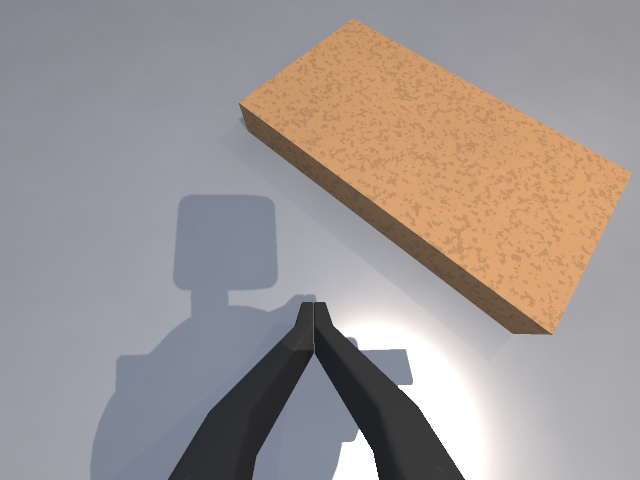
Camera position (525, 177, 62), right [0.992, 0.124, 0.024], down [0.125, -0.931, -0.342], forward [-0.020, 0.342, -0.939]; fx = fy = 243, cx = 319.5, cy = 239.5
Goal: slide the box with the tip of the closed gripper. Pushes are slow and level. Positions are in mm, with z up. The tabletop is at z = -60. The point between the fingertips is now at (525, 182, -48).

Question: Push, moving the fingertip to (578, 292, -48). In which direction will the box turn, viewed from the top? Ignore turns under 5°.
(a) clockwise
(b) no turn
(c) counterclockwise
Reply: b

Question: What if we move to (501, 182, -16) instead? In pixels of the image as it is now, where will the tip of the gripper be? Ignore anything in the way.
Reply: (237, 300)

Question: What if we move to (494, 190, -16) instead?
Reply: (222, 273)
